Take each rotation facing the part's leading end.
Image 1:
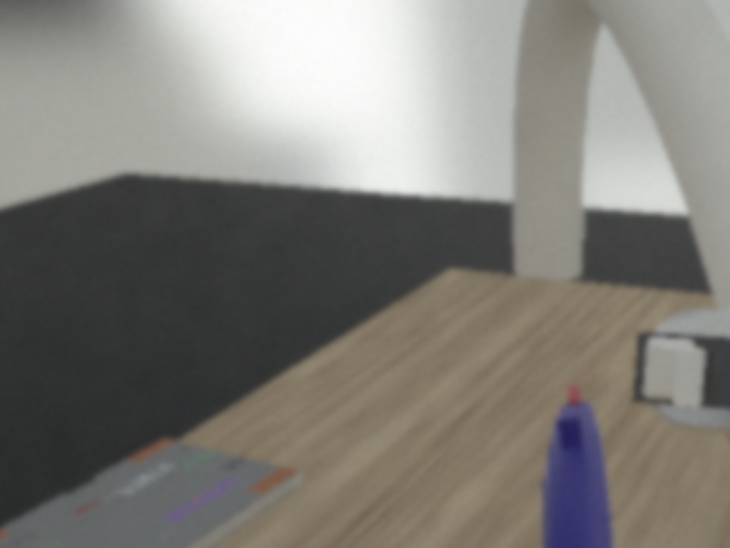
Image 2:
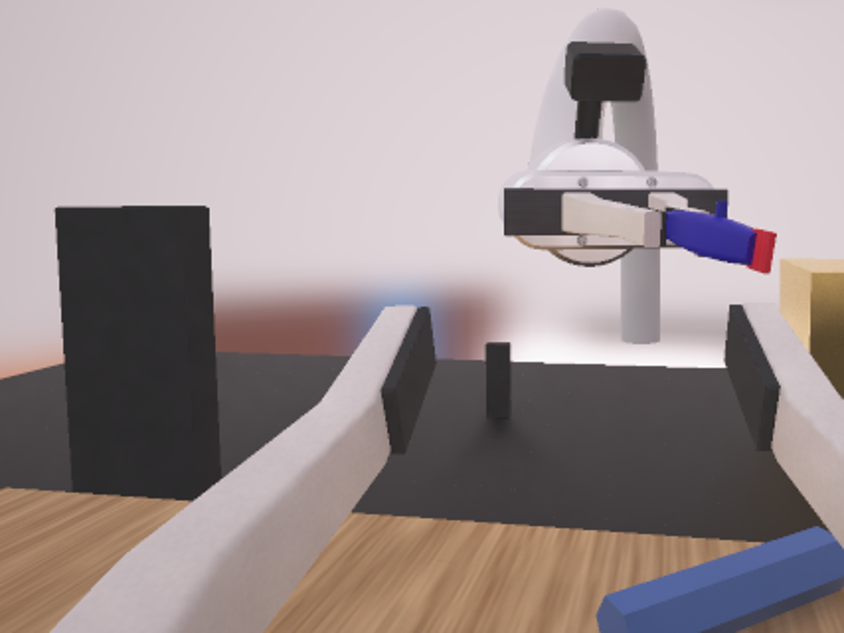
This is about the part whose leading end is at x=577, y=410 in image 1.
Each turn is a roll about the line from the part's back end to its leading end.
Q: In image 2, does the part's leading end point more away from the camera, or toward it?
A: toward

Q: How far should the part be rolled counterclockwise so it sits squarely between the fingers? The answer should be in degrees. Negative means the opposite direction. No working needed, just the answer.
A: 7
